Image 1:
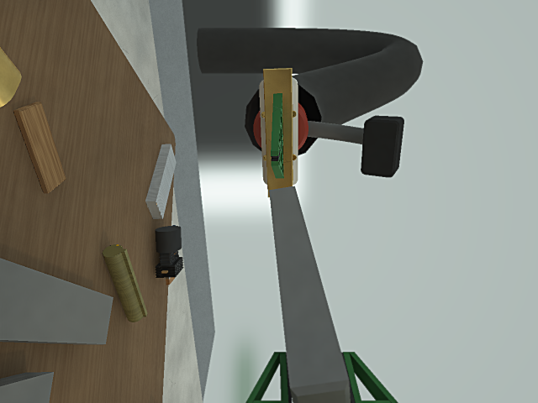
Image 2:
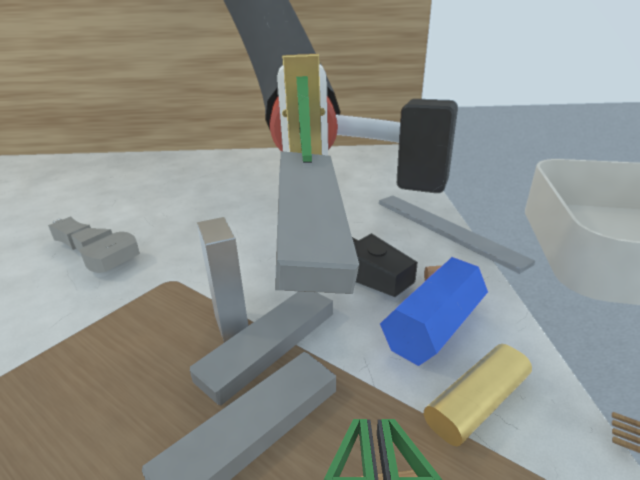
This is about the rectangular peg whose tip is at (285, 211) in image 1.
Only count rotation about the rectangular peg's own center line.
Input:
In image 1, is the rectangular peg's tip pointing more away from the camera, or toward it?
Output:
Away
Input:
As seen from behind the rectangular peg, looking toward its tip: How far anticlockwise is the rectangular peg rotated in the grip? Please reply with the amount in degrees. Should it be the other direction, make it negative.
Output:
8.7
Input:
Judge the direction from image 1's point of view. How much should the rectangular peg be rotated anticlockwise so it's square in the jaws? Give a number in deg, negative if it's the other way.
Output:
-8.7
